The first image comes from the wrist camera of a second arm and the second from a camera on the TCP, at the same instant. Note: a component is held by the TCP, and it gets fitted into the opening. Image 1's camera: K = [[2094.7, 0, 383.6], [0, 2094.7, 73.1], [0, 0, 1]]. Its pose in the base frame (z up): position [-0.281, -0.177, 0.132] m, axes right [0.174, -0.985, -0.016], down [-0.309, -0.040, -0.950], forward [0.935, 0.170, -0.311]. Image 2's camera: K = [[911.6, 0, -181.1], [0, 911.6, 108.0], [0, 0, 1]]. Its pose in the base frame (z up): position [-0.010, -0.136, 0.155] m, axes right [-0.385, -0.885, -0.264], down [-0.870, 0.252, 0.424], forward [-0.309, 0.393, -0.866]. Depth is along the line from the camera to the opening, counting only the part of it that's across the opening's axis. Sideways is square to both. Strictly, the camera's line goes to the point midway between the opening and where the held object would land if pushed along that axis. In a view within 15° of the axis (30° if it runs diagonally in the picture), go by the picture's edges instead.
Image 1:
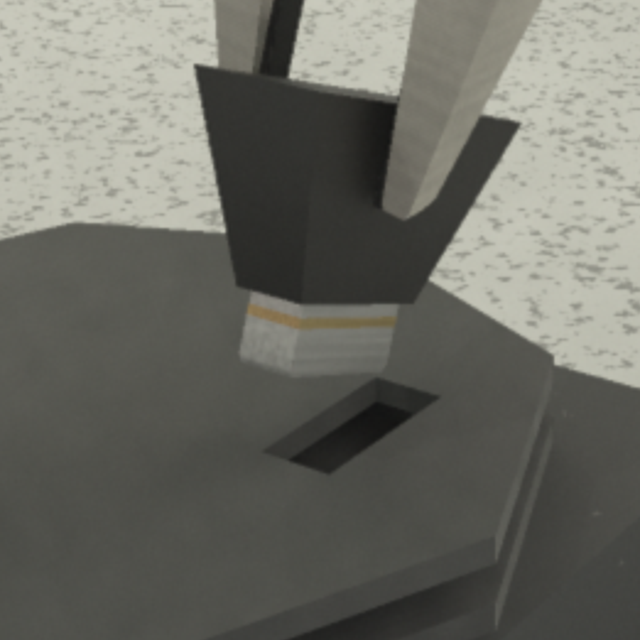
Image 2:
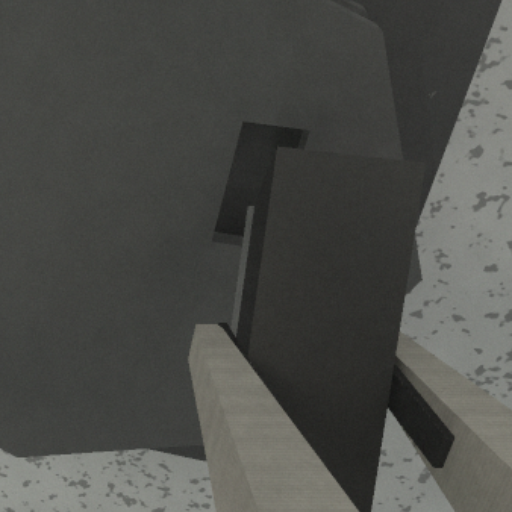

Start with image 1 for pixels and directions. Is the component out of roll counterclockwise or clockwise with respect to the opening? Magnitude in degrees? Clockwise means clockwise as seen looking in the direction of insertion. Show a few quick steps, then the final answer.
Across its leading end, its midline runs from (289, 360) to (337, 374)
Matched to the opening, that would run from (290, 360) to (337, 374)
So it's rolled about 2° counterclockwise
Answer: 2° counterclockwise
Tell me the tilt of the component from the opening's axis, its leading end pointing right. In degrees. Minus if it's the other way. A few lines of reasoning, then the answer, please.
Leading end at (313, 367)
20 mm back along its center line: (352, 173)
If it were straight, that would be at (308, 182)
The difference has a component of 44.7 px right
At about 10.06 px/mm, that's 44.7 / 10.06 = 4.4 mm
Its tail end leans asin(4.4 / 20) = 13° that way, so its leading end points left
Answer: -13
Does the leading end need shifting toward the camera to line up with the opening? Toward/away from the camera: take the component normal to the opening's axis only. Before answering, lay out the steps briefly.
Image 1: leading end at (313, 367), opening at (353, 423)
Image 2: leading end at (262, 270), opening at (258, 188)
Let g be the gap along the axis, d the offset away from image 1's camera, and s the offset to the right in image 1
s ≈ -4.0 mm
In image 1 it looks 5.7 mm out along the axis: 0.89 g + 0.46 d = 5.7
In image 2 it looks 11.2 mm out along the axis: 0.51 g - 0.84 d - 0.16 s = 11.2
Solving: g = 9.8 mm, d = -6.6 mm
Answer: No
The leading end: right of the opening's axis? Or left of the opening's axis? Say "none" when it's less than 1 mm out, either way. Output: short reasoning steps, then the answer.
Leading end at (313, 367), opening at (353, 423)
Gap along the axis ≈ 9.9 mm
Pushed straight in, it lands at (315, 454)
Its miss has a component of 38.4 px left
Scale that way ≈ 9.62 px/mm
Offset = 38.4 / 9.62 = 4.0 mm
Answer: Left
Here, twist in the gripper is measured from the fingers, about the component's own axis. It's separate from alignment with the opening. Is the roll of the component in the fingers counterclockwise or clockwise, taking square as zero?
Clockwise
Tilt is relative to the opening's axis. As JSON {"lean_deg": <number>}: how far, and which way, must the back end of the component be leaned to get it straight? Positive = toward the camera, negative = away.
{"lean_deg": 17}
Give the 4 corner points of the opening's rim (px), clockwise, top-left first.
(260, 451), (375, 376), (441, 396), (329, 474)
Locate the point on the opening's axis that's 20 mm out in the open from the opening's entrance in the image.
(349, 248)
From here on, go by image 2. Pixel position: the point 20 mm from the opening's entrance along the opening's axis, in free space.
(282, 267)
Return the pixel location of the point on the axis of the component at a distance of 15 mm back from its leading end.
(291, 300)
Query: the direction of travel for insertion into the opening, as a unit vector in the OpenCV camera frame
[0.26, -0.42, 0.87]
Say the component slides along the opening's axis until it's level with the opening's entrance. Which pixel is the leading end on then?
(251, 232)
